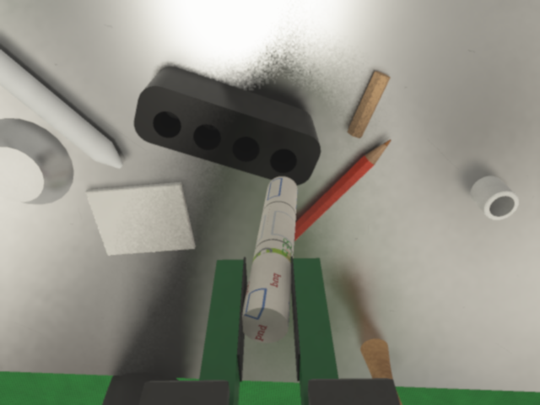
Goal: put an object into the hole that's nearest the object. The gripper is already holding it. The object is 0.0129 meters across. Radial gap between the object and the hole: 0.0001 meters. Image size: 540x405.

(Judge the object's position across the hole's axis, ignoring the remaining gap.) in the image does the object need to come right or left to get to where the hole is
right

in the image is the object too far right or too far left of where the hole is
too far left

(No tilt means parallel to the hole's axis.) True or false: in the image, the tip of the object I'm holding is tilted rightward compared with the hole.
True

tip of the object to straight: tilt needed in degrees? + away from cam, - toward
-2°

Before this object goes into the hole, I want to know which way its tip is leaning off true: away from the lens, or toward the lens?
Away from the lens
